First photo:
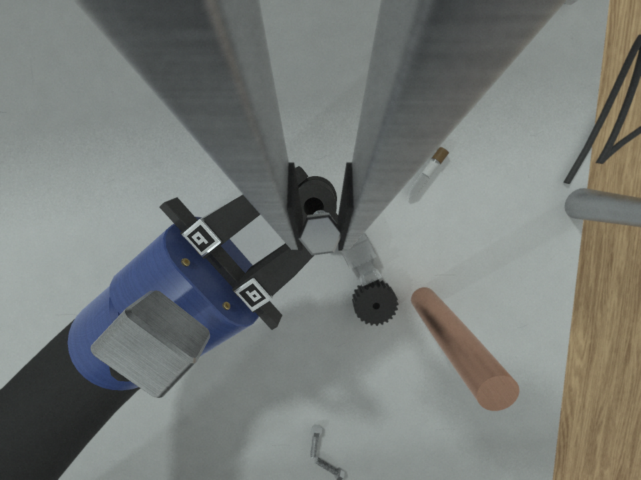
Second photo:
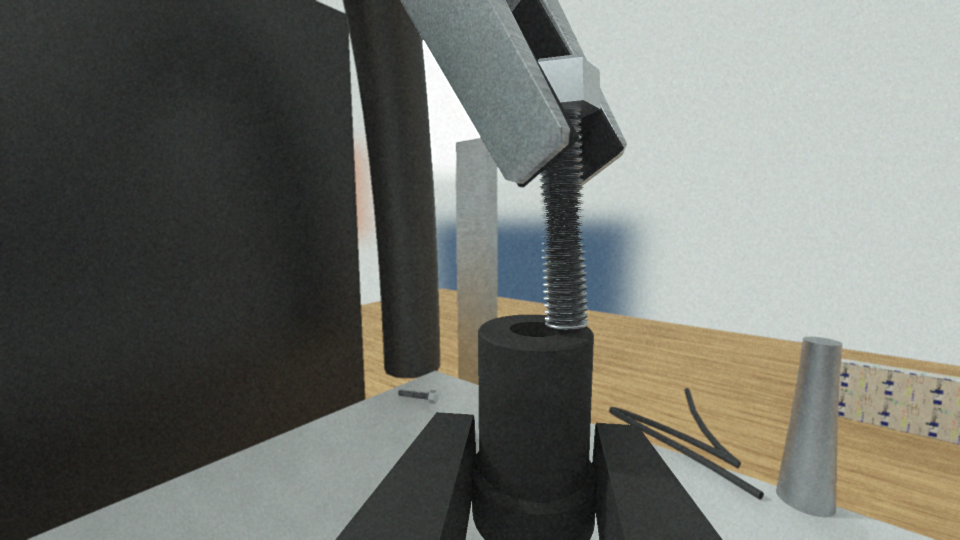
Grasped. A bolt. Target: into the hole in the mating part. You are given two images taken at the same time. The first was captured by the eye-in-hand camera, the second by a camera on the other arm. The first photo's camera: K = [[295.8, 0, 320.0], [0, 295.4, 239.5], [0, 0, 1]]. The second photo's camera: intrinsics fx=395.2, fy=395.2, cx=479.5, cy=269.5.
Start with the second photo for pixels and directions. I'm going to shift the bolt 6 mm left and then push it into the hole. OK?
Not yet. Tilt the bolt's tail end 3 deg right and 3 deg to the near side, pivoting on its tip. Then make that move, and guide it straight in.
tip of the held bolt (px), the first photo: [320, 218]
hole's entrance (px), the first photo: [313, 207]
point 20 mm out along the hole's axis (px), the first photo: [312, 215]
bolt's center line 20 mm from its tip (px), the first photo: [320, 224]
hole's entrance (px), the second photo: [534, 328]
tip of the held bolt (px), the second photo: [566, 325]
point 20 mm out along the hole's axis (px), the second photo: [536, 222]
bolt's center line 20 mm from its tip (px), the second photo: [562, 217]
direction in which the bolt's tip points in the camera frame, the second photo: [0.06, 0.99, 0.09]
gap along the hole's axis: 1 mm
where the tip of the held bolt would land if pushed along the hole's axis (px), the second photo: [566, 330]
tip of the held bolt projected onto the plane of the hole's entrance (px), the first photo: [320, 217]

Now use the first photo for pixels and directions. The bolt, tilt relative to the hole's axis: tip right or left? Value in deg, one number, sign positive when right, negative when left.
0

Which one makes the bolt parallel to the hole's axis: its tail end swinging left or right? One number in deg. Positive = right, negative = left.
0
